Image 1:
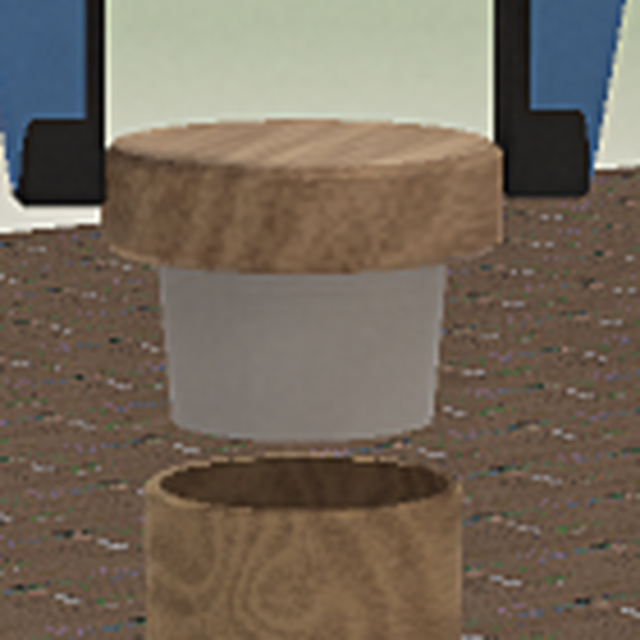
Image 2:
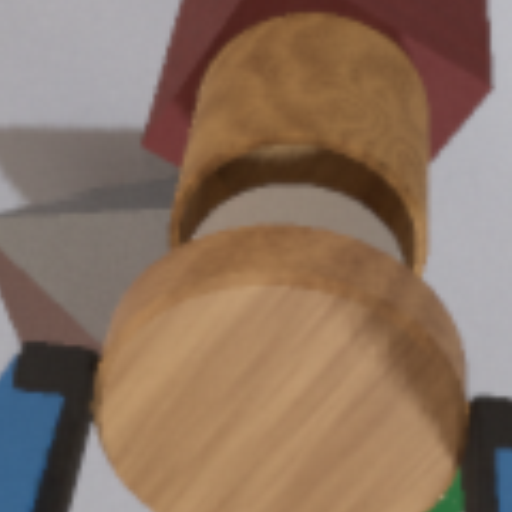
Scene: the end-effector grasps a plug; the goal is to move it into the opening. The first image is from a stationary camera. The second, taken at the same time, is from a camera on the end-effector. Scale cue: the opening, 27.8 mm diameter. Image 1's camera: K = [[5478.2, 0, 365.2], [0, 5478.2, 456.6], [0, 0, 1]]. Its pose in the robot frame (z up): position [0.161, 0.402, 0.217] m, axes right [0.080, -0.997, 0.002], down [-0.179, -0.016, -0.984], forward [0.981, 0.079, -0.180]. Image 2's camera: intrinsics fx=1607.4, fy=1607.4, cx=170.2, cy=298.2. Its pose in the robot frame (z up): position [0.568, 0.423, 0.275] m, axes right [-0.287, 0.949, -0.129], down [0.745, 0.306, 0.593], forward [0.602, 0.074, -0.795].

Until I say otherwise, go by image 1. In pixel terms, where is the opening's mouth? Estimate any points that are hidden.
(303, 482)

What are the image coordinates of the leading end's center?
(302, 418)

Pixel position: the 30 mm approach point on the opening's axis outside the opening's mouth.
(303, 170)

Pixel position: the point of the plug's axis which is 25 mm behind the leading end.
(302, 157)

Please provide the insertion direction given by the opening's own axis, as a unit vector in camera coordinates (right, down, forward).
[0.00, 0.98, 0.18]

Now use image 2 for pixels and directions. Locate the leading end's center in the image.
(294, 277)

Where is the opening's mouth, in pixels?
(296, 247)

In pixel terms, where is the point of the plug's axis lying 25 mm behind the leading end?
(278, 421)

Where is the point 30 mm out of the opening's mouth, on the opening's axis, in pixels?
(276, 414)

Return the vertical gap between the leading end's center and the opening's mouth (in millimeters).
6.3 mm

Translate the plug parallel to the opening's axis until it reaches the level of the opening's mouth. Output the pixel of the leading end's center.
(298, 245)

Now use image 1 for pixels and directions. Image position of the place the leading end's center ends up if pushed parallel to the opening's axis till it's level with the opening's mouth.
(302, 483)

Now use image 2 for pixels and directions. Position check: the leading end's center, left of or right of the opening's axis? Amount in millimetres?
right, 0.1 mm
